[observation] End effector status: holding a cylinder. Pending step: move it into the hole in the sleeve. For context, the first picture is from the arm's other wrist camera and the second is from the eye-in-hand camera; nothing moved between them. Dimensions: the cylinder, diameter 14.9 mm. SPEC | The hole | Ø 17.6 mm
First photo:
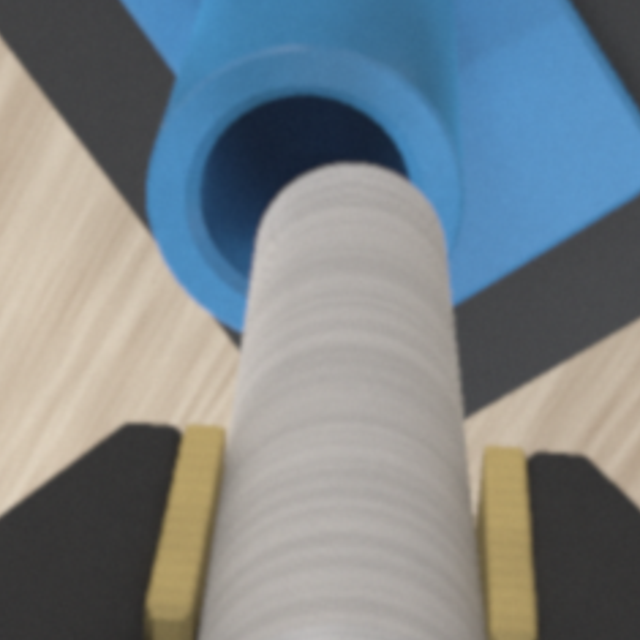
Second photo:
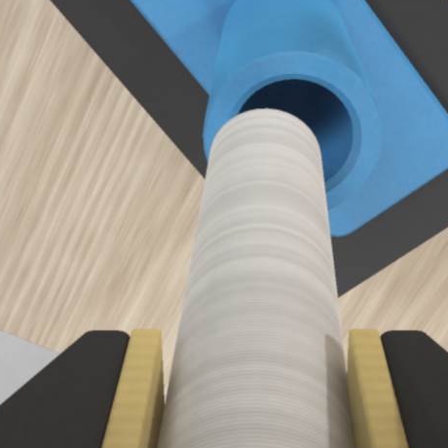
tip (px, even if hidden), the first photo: (350, 251)
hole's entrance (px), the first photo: (304, 202)
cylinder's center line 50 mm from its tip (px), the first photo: (344, 539)
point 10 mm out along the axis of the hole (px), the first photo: (298, 248)
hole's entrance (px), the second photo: (293, 139)
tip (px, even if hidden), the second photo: (265, 156)
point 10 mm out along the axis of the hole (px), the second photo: (296, 166)
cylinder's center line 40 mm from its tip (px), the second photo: (259, 352)
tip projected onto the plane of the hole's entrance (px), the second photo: (265, 134)
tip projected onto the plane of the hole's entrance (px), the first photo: (353, 213)

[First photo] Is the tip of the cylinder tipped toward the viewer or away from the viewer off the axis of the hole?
away

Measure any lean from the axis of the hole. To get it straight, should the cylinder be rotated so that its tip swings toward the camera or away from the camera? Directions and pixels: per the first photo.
Toward the camera

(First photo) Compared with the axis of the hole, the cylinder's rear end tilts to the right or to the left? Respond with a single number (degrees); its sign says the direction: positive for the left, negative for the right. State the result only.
-1

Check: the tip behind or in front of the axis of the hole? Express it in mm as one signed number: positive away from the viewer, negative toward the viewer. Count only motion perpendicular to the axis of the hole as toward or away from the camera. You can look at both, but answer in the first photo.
+0.6

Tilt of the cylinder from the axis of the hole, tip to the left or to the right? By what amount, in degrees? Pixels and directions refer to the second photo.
right, 1 deg

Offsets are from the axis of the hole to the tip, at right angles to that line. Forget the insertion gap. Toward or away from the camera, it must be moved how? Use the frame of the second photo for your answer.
Away from the camera

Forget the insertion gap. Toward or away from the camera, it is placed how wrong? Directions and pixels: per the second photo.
Too much toward the camera
